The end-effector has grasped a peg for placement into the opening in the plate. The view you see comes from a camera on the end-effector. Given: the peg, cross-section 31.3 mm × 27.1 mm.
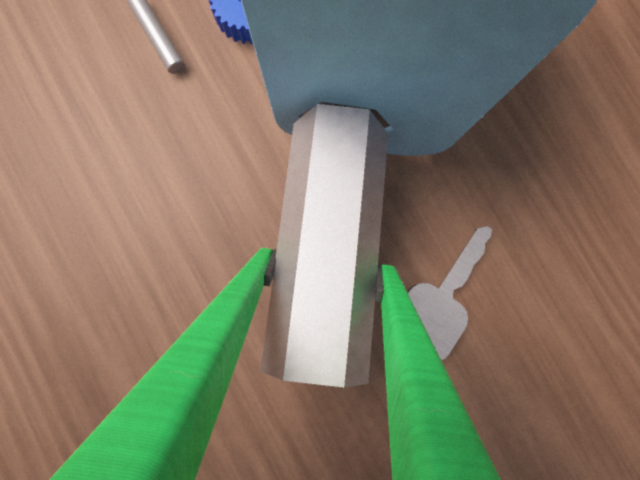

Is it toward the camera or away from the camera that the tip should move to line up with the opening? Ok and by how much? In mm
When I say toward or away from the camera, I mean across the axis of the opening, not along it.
away, 3 mm
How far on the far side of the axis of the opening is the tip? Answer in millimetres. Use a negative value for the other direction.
-3
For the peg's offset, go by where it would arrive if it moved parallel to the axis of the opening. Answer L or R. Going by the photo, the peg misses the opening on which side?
L
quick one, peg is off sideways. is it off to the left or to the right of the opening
to the left
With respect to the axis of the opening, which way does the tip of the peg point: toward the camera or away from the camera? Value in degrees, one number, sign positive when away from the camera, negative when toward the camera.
8
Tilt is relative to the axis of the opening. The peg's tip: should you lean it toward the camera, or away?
toward
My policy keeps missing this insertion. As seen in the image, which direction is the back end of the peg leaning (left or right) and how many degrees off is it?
Right, 2 degrees
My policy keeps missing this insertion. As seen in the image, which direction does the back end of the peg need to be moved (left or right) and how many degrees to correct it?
Left, 2 degrees
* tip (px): x=340, y=128
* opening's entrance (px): x=345, y=122
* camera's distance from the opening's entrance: 14.3 cm
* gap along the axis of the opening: 3 mm
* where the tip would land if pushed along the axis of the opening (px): x=342, y=119
